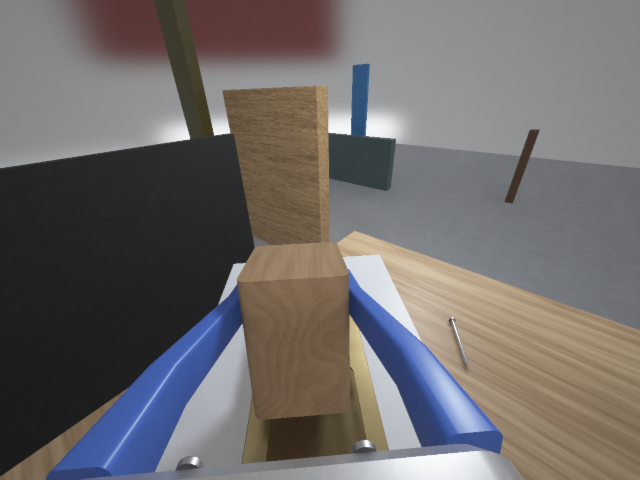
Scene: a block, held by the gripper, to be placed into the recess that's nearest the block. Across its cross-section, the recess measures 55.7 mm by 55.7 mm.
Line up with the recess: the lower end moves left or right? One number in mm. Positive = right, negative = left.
5.8

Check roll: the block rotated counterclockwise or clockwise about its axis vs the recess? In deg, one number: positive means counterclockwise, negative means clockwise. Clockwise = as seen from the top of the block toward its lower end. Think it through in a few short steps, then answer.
Across its lower end, its midline runs from (261, 380) to (344, 373)
Matched to the recess, that would run from (261, 380) to (344, 373)
So it's rolled about 0°
=> 0

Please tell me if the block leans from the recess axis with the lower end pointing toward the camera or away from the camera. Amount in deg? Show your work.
Lower end at (303, 376)
50 mm back along its center line: (298, 309)
If it were straight, that would be at (297, 324)
The difference has a component of 16.1 px away from the camera
At about 1.32 px/mm, that's 16.1 / 1.32 = 12.2 mm
Its top leans asin(12.2 / 50) = 14° that way, so its lower end points toward the camera
=> toward, 14°

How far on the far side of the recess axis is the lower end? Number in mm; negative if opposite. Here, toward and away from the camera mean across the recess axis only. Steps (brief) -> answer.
Lower end at (303, 376), recess at (315, 410)
Gap along the axis ≈ 6.9 mm
Pushed straight in, it lands at (303, 382)
Its miss has a component of 29.2 px away from the camera
Scale that way ≈ 1.62 px/mm
Offset = 29.2 / 1.62 = 18.0 mm
=> 18.0

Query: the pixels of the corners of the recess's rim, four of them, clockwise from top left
(273, 370), (352, 364), (371, 464), (264, 474)

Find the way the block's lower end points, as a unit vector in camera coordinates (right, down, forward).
[0.04, 0.96, 0.26]

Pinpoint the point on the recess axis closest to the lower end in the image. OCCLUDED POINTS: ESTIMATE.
(315, 404)
